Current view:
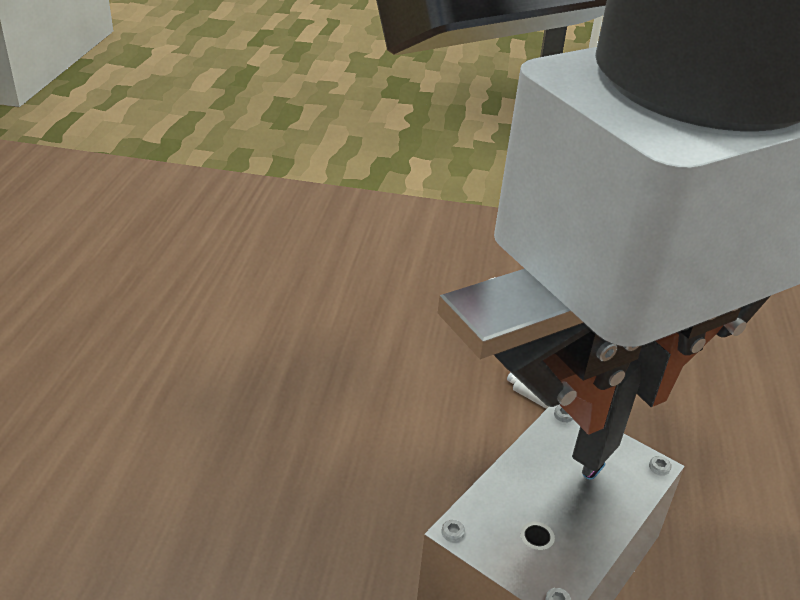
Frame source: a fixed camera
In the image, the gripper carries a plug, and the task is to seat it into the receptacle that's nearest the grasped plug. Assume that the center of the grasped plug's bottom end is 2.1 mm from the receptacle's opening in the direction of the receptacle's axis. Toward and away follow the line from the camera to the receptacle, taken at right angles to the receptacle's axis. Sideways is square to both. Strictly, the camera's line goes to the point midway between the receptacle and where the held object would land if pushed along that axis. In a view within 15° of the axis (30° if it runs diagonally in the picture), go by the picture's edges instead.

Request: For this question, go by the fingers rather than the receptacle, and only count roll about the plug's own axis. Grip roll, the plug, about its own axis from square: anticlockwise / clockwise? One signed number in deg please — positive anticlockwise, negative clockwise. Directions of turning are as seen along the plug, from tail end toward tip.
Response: 19.6

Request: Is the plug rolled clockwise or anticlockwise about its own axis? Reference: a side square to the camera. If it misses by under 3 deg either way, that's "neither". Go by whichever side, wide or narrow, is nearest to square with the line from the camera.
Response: Clockwise

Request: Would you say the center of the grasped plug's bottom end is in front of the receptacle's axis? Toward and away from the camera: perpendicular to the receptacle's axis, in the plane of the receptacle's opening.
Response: Yes

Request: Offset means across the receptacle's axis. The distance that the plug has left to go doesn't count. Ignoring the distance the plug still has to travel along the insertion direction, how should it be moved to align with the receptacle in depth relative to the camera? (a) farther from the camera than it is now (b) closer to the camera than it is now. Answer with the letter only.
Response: a

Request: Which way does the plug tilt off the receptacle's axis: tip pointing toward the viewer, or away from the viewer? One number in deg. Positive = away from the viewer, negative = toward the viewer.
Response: 1.0

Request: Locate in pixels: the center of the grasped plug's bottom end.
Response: [590, 467]

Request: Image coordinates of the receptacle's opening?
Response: [593, 468]

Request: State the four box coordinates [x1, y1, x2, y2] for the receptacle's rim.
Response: [584, 459, 603, 478]

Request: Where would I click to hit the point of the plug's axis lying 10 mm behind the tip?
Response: [598, 444]

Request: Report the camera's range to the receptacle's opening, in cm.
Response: 26.8 cm

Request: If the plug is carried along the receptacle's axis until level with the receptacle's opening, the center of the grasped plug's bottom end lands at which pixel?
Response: [589, 472]
